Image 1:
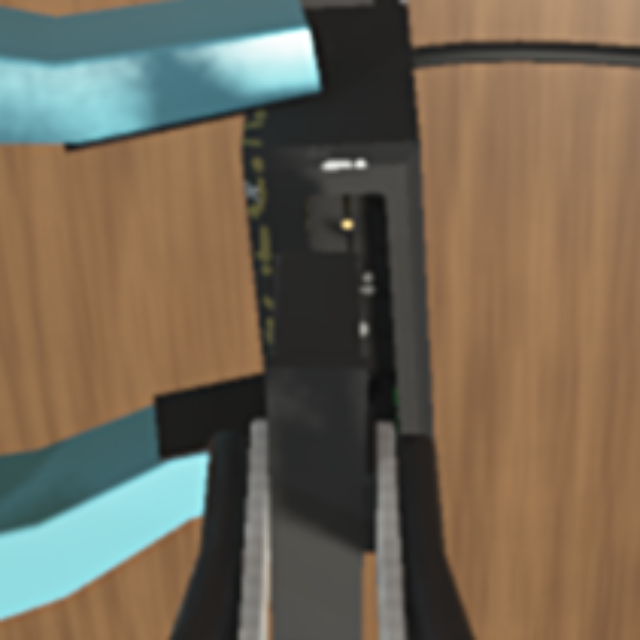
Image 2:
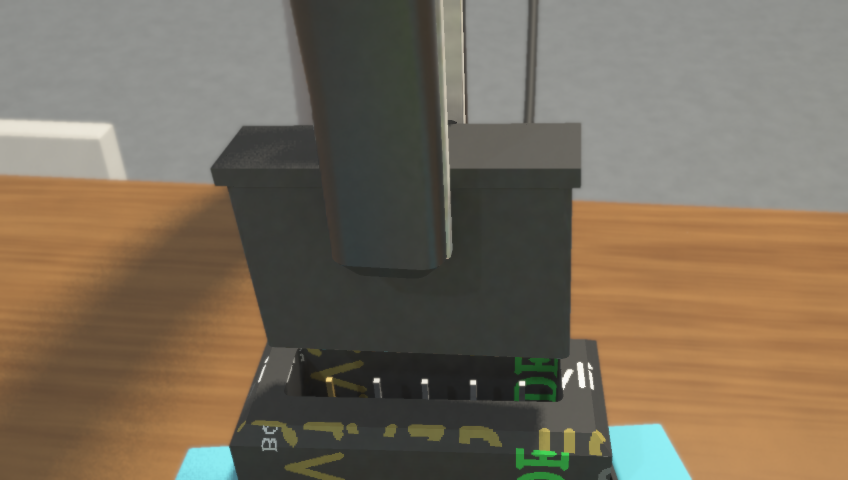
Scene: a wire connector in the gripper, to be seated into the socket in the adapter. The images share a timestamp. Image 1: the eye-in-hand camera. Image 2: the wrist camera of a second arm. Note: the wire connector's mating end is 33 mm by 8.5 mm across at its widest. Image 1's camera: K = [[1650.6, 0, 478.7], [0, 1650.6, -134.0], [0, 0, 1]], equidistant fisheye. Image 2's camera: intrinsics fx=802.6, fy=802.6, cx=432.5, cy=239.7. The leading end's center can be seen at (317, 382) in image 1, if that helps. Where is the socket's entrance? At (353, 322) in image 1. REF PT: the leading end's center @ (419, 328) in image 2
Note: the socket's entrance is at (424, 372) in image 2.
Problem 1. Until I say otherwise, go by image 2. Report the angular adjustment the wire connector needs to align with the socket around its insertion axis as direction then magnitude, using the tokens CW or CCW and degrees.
CCW 4
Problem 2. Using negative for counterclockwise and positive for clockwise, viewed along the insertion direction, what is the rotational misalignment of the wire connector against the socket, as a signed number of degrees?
+4°
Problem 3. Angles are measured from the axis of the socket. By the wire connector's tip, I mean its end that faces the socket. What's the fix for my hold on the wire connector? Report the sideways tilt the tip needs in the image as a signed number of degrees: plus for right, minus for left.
-2°
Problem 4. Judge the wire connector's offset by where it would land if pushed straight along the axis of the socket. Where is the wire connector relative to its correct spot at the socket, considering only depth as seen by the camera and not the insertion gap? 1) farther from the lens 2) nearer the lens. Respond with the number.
2
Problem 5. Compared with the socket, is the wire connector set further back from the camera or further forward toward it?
Further forward
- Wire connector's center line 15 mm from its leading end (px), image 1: (316, 467)
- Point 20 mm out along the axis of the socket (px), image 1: (355, 433)
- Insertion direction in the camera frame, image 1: [-0.08, -0.32, 0.94]
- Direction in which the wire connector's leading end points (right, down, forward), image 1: [-0.08, -0.28, 0.96]
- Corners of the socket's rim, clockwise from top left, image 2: (297, 345), (559, 350), (563, 402), (282, 395)
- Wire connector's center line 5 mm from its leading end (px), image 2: (415, 293)
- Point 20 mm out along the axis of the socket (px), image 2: (414, 237)
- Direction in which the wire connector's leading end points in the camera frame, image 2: [0.08, 0.83, 0.56]
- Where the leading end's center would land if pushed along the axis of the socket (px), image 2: (424, 396)
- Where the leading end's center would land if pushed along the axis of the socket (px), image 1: (318, 327)
